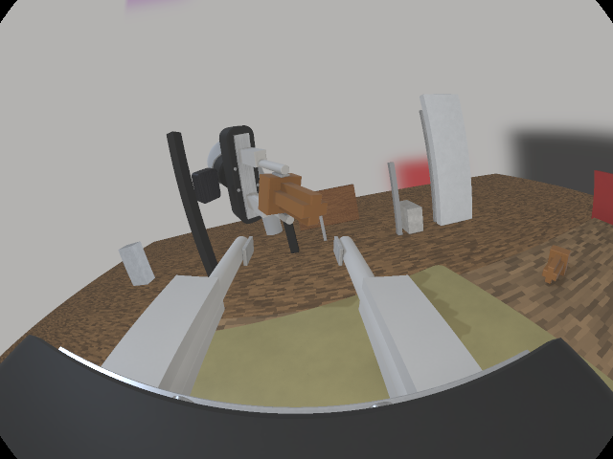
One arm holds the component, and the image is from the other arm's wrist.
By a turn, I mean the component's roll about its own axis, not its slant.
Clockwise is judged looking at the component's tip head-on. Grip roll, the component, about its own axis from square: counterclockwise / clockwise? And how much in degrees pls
11° clockwise

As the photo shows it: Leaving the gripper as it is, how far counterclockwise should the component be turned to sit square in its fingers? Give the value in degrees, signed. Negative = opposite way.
+11

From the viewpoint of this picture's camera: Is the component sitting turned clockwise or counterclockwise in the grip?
clockwise

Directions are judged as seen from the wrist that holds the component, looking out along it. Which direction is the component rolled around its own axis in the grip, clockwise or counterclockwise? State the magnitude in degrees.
11° counterclockwise
